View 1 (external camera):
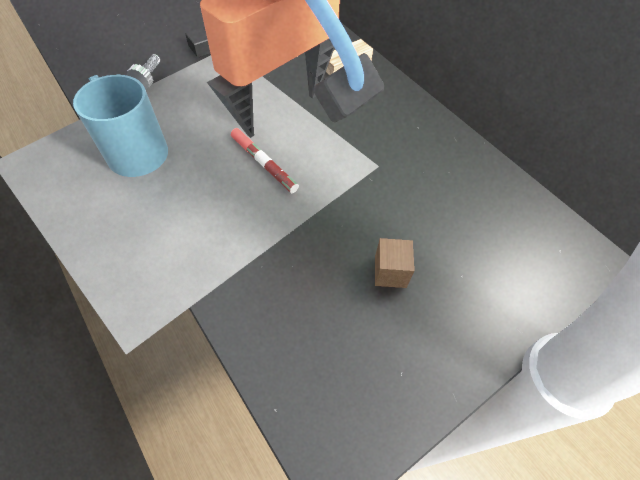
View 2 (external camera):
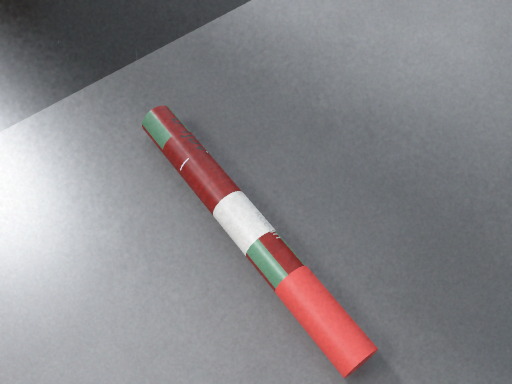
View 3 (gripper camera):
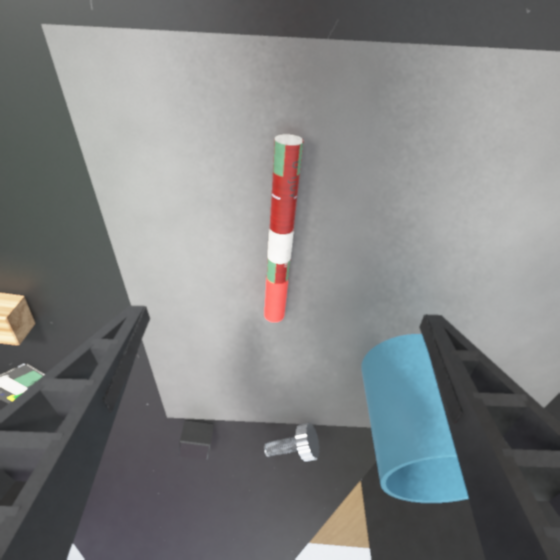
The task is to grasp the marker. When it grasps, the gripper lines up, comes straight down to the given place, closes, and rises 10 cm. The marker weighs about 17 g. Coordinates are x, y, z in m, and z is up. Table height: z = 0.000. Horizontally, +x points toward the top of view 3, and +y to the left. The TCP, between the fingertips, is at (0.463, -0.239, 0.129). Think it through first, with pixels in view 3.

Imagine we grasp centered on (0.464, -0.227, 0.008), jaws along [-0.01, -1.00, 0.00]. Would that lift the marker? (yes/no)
Open fingertips: (191, 161) and (344, 165)
Their height above the table: 0.008 m
Way in: clear.
The fingers overlap it by 0.008 m from their tips.
Width at the pads: 0.015 m
Once gripped, the pads press on it head-on.
Weight: about 17 g
Center of mass: (280, 243), 0.056 m horizontally from the middle of where it's gripped
The pads can hold that.
Answer: yes
